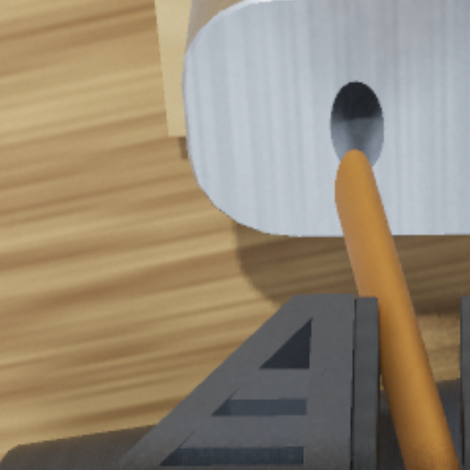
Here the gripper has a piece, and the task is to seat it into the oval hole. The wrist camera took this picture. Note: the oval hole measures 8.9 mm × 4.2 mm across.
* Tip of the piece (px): (355, 191)
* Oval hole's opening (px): (357, 128)
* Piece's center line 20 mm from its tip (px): (399, 352)
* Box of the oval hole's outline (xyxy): [330, 82, 384, 172]
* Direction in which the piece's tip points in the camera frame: [-0.17, -0.57, 0.80]
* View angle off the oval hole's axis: 36°
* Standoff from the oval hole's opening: 8 mm
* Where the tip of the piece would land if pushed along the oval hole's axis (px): (356, 126)
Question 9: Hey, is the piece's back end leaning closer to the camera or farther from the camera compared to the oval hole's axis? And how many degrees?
4° closer
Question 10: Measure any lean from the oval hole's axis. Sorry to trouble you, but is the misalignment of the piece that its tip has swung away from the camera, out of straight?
Yes
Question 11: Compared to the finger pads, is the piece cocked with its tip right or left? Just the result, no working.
Left
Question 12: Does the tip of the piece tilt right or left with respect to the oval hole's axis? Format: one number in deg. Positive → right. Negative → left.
-10
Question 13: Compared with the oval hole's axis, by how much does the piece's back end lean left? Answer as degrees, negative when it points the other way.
-10
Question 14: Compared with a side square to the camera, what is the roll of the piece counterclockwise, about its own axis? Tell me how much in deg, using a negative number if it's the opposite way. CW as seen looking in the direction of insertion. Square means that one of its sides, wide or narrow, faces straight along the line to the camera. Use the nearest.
-11
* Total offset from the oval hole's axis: 0 mm
